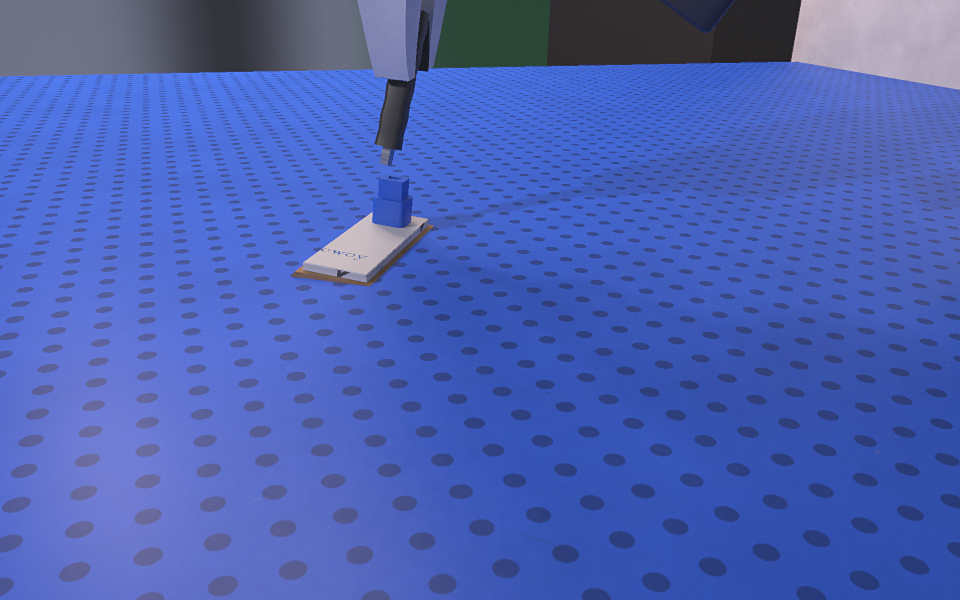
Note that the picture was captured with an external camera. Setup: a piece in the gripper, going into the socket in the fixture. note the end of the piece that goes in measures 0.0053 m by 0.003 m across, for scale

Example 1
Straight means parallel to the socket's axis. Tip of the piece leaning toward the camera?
Yes

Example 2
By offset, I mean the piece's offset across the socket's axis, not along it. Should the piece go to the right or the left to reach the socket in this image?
The right

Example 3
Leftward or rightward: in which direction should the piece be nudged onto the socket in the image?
Rightward

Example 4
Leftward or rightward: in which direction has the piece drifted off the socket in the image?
Leftward

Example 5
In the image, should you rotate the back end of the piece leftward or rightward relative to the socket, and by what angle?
Leftward, 9°

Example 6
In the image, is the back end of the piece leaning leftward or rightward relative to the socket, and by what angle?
Rightward, 9°

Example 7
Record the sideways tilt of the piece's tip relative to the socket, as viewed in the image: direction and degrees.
Left, 9°
